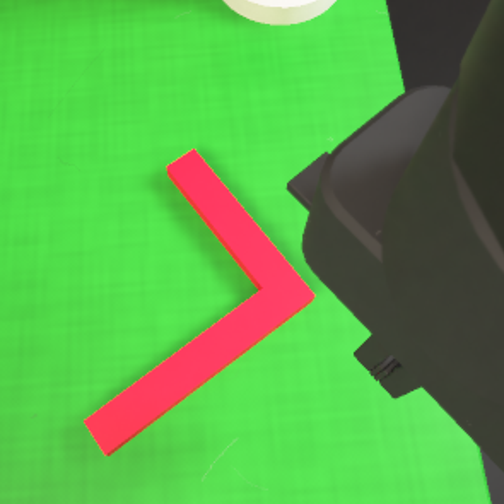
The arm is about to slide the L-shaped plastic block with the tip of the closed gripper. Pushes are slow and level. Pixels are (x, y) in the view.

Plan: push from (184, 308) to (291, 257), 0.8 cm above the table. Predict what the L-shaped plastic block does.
It slides along with almost no turn.
